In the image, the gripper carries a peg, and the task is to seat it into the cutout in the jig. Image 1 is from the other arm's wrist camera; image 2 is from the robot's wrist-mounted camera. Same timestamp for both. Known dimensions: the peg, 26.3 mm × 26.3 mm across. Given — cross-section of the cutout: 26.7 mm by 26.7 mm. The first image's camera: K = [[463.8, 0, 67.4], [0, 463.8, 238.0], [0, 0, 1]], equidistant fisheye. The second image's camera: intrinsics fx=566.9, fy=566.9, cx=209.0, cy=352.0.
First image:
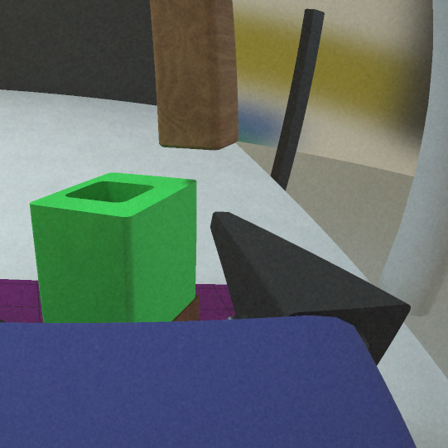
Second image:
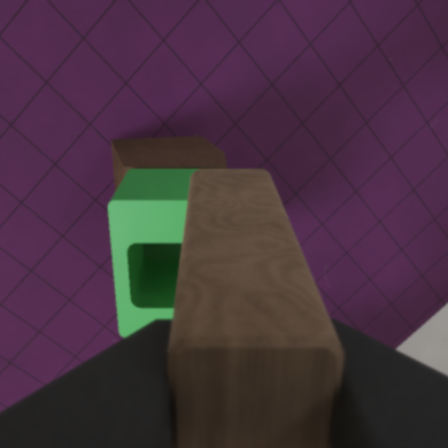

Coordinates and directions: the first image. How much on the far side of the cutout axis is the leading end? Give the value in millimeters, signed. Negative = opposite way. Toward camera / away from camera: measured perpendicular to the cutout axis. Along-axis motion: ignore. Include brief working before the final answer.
The first image: leading end at (199, 144), cutout at (110, 190)
The second image: leading end at (230, 208), cutout at (163, 276)
Let g be the gap along the axis, d the offset away from the first image's camera, and s the offset to the right in the first image
s ≈ 35.4 mm
In the first image it looks 16.7 mm out along the axis: 0.97 g + 0.24 d - 0.03 s = 16.7
In the second image it looks -26.1 mm out along the axis: 0.38 g - 0.71 d - 0.59 s = -26.1
Solving: g = 14.6 mm, d = 15.1 mm
=> 15.1

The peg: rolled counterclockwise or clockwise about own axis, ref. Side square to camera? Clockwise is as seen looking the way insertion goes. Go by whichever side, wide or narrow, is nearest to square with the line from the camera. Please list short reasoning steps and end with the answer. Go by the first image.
Across its leading end, its midline runs from (172, 142) to (228, 146)
Square to the camera, that would run from (170, 144) to (229, 144)
So it's rolled about 23° clockwise
=> clockwise
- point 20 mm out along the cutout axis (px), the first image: (106, 138)
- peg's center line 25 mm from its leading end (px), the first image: (197, 81)
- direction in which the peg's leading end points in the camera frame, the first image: [0.08, 0.94, 0.33]
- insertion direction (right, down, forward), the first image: [0.08, 0.94, 0.33]
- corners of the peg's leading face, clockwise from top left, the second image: (193, 171), (268, 171), (264, 243), (194, 243)
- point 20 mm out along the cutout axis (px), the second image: (159, 298)
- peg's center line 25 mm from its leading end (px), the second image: (232, 232)
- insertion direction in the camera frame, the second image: [0.00, -0.50, 0.87]
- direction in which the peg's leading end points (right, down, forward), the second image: [0.00, -0.50, 0.87]
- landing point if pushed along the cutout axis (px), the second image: (228, 197)
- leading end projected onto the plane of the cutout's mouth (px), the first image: (200, 179)

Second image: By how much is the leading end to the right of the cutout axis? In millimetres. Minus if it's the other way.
21.8
